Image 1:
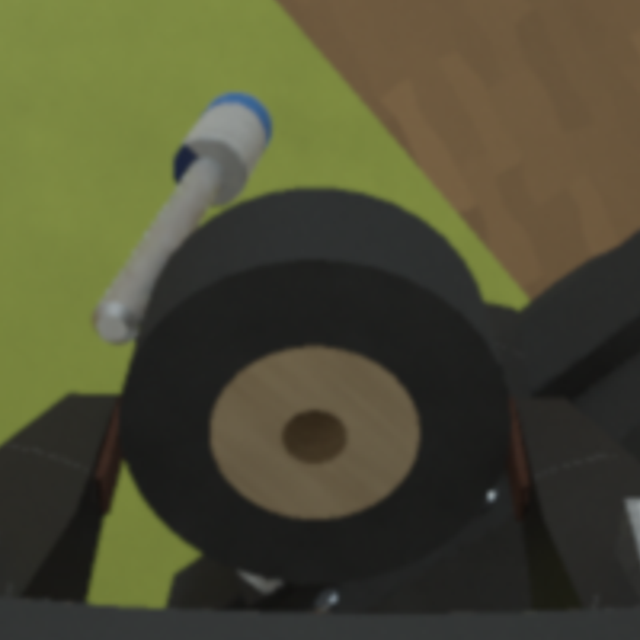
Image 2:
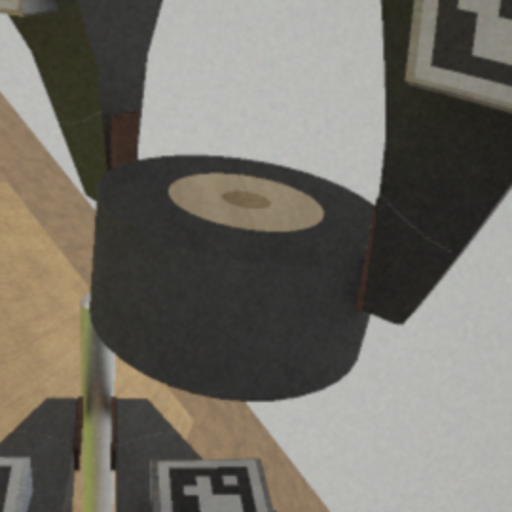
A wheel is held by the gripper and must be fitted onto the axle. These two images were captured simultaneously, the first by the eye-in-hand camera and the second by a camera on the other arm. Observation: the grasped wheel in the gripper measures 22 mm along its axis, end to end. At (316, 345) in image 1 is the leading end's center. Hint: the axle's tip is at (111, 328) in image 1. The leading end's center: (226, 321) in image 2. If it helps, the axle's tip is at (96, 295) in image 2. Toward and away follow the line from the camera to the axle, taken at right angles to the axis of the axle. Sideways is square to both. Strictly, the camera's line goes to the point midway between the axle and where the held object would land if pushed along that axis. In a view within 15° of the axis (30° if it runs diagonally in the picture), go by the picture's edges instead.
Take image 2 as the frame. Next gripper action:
Tilt the wheel's tail end 4° to the left and 5° away from the viewer, pivoting on its leading end. Shift the wheel 24 mm to the left and 18 mm away from the viewer. Then push it straight on.
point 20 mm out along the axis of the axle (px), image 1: (67, 400)
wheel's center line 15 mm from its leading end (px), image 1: (315, 406)
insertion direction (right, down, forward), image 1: [0.14, -0.32, 0.94]
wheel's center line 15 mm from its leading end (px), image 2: (240, 239)
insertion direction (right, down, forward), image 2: [0.00, 0.94, 0.35]
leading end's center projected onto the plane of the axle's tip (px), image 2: (224, 340)
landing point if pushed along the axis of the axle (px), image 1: (319, 332)
